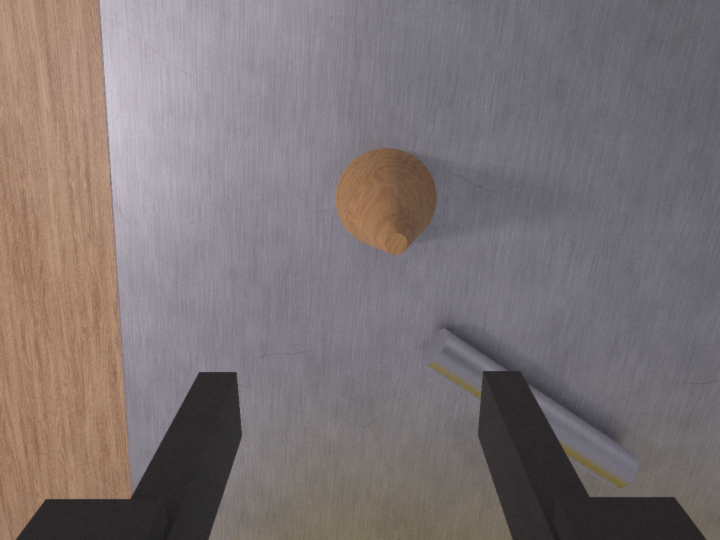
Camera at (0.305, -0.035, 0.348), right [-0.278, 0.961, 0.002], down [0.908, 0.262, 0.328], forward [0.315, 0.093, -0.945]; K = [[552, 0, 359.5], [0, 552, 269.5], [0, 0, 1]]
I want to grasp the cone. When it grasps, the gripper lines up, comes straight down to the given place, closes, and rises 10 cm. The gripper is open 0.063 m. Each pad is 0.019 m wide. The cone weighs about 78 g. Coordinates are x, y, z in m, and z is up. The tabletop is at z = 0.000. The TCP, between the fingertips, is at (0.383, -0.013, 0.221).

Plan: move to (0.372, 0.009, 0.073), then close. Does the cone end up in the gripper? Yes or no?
Yes

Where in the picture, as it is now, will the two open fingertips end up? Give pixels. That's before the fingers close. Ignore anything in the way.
(345, 234) and (467, 234)

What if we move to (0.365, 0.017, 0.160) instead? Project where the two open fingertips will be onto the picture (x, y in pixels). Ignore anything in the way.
(365, 286) and (538, 286)
